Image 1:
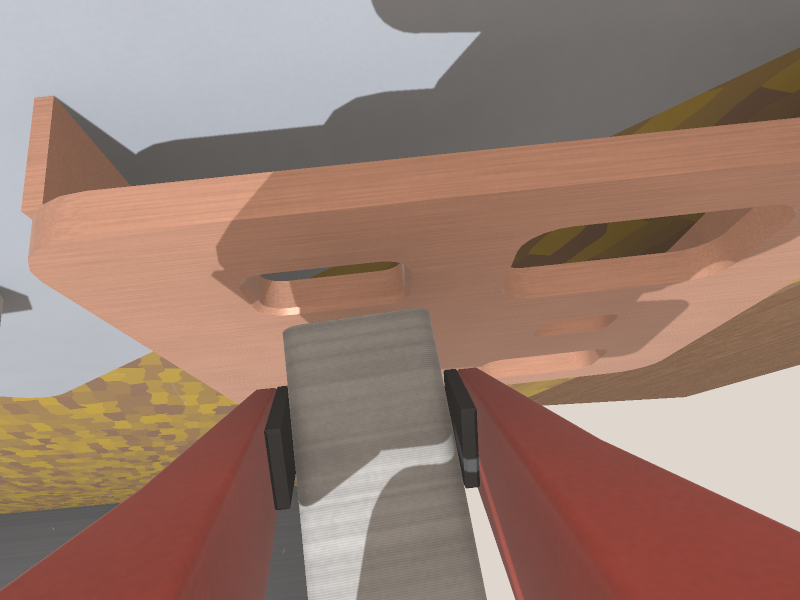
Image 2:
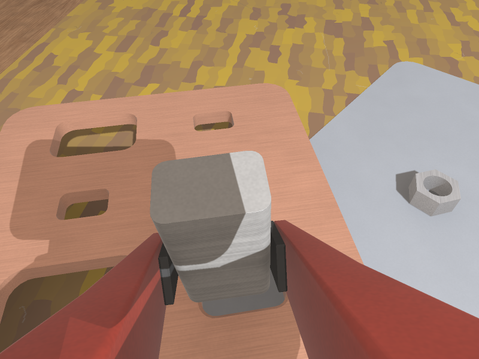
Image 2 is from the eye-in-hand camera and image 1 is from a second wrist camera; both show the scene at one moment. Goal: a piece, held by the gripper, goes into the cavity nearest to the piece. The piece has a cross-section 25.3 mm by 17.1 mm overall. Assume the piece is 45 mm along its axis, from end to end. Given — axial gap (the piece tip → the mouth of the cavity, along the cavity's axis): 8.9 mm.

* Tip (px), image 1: (358, 333)
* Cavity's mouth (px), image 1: (329, 290)
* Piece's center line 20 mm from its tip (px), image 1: (374, 445)
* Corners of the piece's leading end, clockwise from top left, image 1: (279, 327), (430, 305), (424, 338), (294, 358)
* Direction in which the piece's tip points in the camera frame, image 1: [-0.16, -0.91, 0.38]
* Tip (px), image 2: (227, 271)
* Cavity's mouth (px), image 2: (241, 281)
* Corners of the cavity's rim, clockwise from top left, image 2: (197, 261), (275, 249), (289, 302), (202, 316)
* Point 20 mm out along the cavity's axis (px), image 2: (241, 250)
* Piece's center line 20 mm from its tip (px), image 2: (221, 241)
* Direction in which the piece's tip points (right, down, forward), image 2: [0.06, 0.62, 0.78]
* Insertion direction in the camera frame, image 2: [0.01, 0.67, 0.74]
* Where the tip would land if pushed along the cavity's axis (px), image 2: (228, 284)
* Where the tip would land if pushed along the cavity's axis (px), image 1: (354, 287)
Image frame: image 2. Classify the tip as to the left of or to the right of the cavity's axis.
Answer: Left
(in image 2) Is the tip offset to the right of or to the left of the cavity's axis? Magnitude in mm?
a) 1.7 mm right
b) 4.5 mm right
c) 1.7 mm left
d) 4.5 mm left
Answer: d
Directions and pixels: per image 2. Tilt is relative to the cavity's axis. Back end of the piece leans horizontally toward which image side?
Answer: Left
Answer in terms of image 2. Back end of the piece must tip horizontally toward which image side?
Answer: Right
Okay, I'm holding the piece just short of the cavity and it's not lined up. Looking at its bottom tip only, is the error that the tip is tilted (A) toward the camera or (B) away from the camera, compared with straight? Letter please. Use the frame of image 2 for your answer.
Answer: B
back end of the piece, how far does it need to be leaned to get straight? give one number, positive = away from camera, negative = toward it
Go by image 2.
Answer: +3°
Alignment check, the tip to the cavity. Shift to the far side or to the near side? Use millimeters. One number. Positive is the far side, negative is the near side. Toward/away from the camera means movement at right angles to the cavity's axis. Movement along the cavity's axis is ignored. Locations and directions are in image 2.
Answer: 0.9
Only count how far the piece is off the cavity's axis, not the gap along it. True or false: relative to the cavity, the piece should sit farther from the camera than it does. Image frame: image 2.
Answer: True
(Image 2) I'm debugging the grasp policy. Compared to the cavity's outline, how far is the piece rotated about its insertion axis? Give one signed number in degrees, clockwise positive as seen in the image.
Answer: 3°
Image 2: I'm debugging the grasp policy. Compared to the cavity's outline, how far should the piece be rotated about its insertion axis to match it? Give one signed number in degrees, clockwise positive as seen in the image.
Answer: -3°
